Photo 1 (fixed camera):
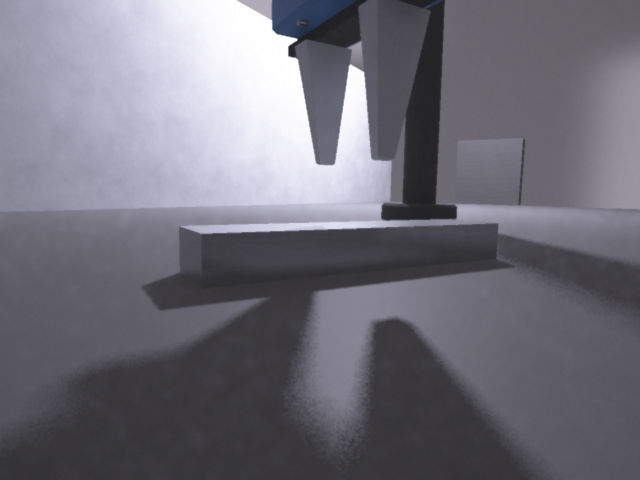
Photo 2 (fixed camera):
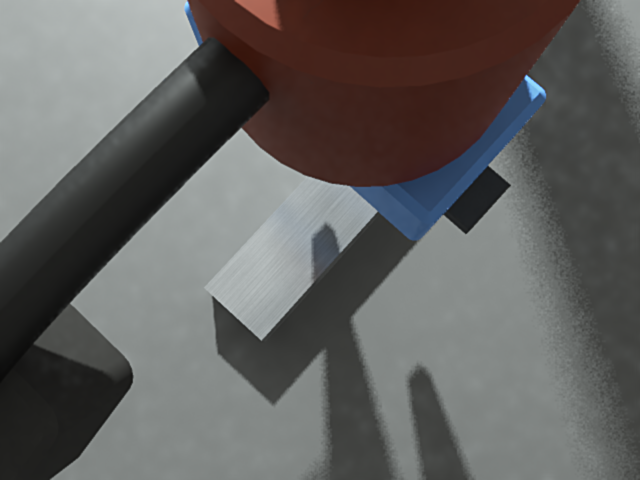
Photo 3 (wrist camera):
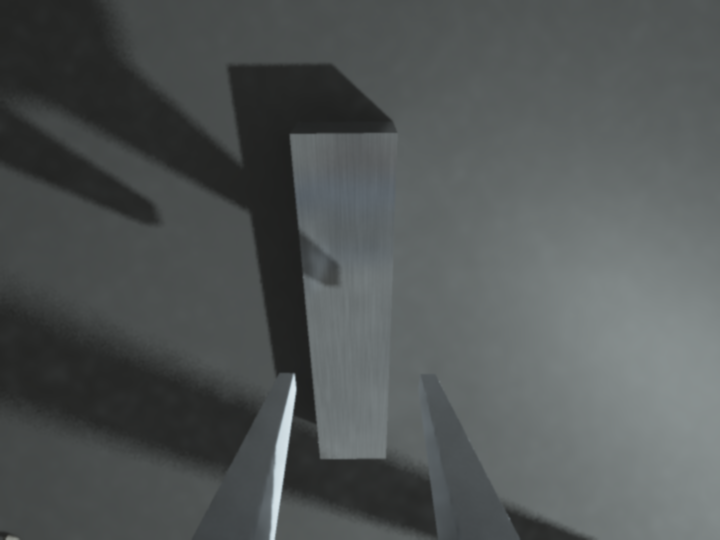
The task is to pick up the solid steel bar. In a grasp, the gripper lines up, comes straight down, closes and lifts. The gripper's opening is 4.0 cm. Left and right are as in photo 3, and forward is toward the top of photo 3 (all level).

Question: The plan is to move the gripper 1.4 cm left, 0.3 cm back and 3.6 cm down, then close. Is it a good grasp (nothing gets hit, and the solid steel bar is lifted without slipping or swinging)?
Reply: No.

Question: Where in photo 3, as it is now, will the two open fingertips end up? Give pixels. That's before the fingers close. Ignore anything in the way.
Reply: [273, 320] and [372, 320]

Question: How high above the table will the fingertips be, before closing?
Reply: 0.9 cm

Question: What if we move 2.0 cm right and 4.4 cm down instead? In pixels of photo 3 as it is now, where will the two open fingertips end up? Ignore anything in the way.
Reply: [358, 302] and [454, 302]

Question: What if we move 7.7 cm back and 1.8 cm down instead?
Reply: [314, 474] and [401, 474]

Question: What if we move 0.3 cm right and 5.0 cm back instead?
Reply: [312, 475] and [416, 475]

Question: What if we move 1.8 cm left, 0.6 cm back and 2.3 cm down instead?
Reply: [257, 347] and [363, 347]

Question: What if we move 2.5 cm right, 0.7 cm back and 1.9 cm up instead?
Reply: [373, 447] and [510, 447]
